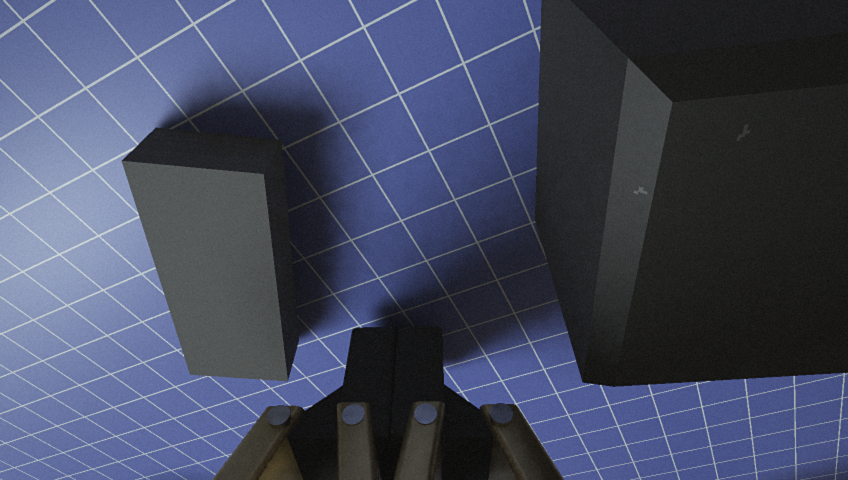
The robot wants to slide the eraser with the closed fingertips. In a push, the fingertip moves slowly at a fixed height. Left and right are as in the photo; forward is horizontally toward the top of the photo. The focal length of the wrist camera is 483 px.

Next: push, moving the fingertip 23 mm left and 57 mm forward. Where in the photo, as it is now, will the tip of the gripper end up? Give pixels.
(266, 160)

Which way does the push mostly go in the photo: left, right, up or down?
up

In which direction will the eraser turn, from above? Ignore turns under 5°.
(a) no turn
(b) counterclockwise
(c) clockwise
b

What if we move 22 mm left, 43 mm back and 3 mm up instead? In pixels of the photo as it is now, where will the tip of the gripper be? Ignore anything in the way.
(330, 453)

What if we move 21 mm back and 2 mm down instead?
(402, 399)

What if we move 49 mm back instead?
(404, 454)
